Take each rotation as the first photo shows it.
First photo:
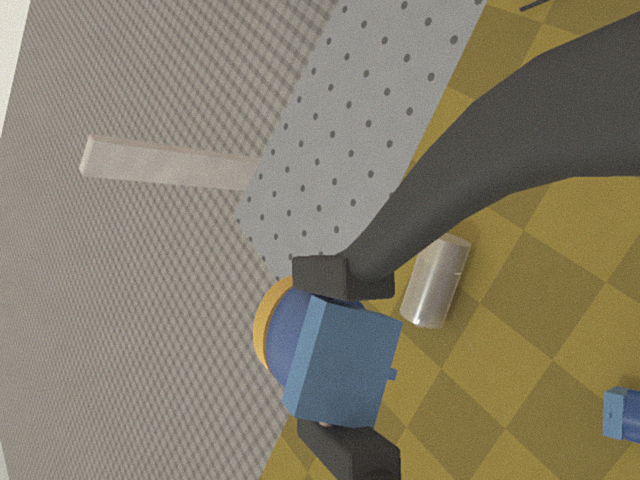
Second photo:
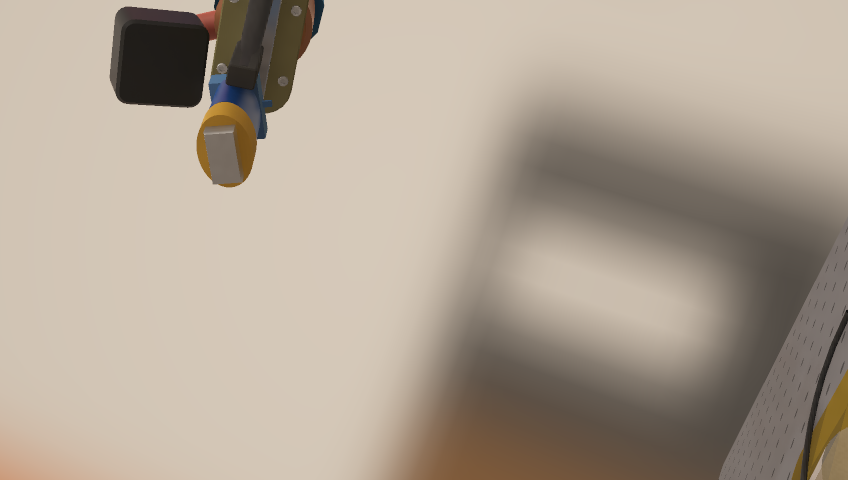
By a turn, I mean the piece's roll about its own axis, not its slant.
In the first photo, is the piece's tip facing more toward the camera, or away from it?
away
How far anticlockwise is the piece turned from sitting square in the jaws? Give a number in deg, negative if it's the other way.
-17
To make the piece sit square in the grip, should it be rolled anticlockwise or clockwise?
anticlockwise
